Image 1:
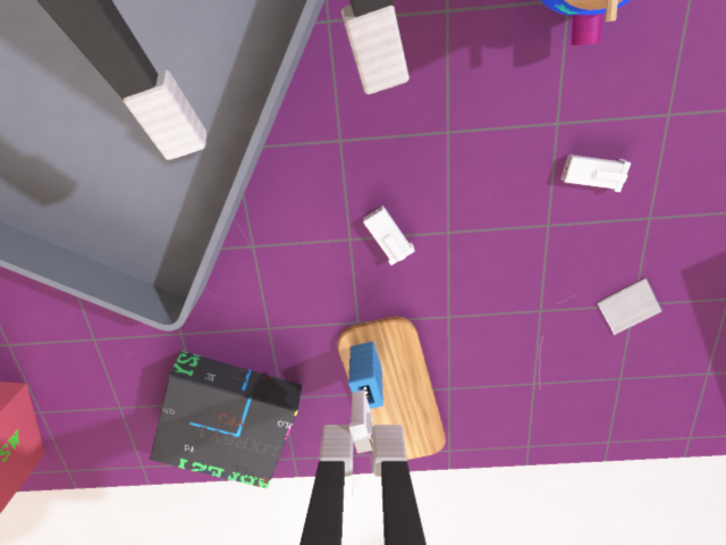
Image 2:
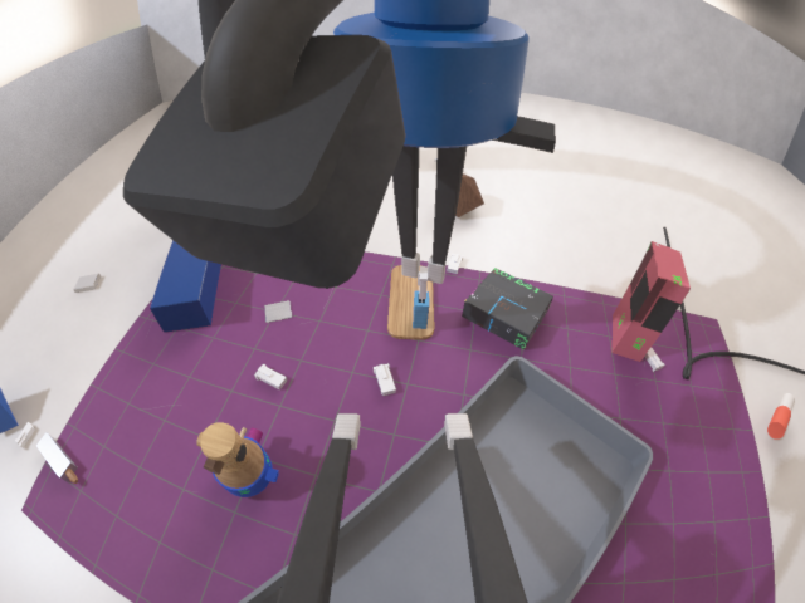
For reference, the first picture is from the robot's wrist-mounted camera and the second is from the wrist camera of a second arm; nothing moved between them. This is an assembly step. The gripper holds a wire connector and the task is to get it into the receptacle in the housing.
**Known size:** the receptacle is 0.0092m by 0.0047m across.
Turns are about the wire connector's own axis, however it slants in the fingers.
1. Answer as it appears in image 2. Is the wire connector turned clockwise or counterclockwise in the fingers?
Counterclockwise
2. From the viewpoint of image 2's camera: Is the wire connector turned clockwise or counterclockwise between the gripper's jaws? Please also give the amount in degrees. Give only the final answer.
15 degrees counterclockwise
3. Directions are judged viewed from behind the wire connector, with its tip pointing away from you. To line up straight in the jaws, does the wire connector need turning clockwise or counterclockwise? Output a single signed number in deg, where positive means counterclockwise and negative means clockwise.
-15
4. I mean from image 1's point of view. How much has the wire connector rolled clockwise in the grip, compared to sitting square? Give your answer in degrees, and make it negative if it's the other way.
-15
